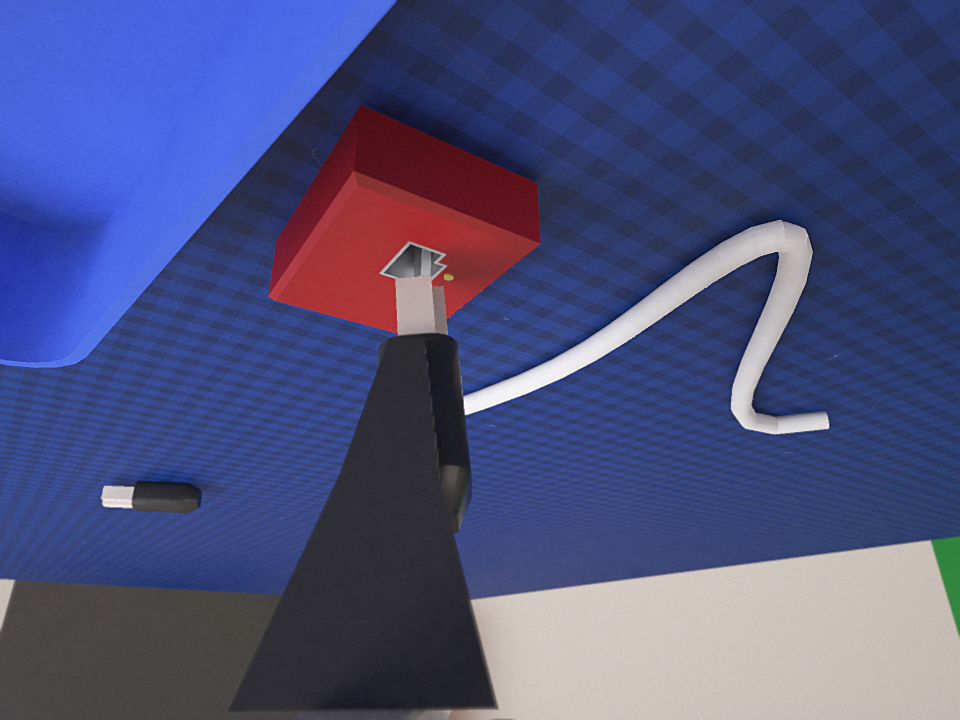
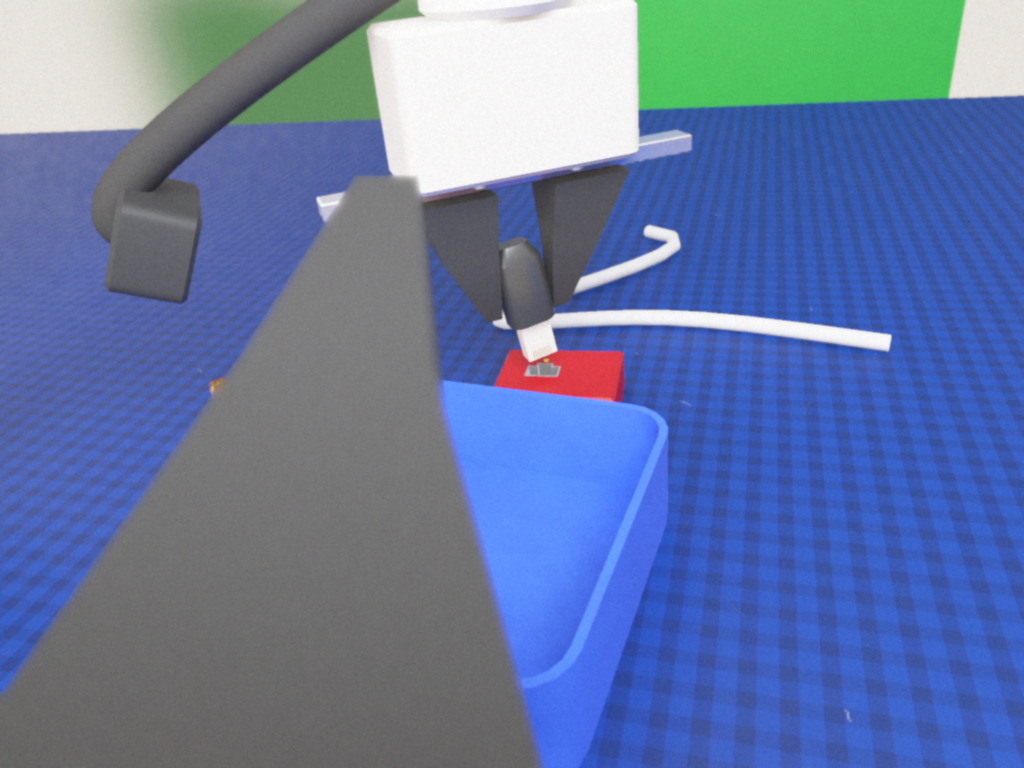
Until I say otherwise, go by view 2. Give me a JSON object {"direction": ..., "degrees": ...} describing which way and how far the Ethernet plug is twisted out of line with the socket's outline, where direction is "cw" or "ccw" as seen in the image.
{"direction": "ccw", "degrees": 32}

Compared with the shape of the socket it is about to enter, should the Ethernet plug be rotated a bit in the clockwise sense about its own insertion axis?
Yes

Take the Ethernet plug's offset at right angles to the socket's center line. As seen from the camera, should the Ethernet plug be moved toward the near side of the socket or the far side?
near

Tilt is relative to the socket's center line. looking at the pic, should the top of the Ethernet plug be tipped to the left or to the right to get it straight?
right

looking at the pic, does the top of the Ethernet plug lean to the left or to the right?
left

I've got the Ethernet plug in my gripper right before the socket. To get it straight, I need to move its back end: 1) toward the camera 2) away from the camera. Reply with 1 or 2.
1

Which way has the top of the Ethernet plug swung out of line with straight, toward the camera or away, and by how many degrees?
Away from the camera, 2°

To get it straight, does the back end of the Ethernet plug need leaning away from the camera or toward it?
Toward the camera
